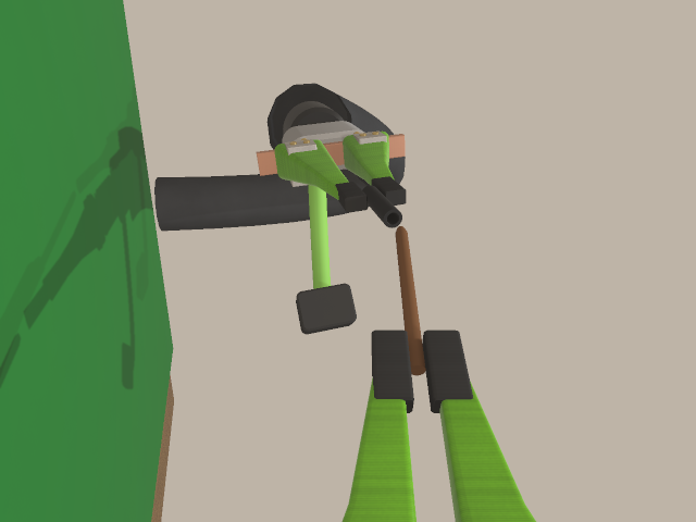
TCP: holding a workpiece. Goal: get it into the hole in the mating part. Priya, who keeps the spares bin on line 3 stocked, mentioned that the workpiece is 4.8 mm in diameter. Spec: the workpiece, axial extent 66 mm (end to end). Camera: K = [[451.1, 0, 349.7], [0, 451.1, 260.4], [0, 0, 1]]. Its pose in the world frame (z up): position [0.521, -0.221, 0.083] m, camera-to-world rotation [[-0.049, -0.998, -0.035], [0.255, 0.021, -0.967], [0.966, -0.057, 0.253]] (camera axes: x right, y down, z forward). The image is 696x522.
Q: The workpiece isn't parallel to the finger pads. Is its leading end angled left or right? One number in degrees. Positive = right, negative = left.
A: 0.0

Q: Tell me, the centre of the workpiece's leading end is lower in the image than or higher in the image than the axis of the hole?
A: lower

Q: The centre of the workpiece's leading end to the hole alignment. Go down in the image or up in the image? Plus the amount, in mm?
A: up, 1.3 mm

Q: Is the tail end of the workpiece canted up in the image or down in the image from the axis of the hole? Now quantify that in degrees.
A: down, 15.0°

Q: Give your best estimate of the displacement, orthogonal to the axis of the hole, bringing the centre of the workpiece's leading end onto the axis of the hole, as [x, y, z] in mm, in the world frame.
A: [1.2, 0.5, -0.6]

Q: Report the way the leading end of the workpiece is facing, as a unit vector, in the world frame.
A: [0.63, -0.74, 0.24]

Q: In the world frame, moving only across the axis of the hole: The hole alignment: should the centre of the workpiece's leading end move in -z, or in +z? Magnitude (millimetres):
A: -z, 0.6 mm
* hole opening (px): [393, 218]
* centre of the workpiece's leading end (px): [400, 229]
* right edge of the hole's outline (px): [398, 218]
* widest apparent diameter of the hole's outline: 13 px
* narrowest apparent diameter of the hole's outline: 11 px
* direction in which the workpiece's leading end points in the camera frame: [0.01, -0.66, 0.75]
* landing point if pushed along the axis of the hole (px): [394, 221]
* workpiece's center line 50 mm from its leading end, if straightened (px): [457, 290]
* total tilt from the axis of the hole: 20.8°
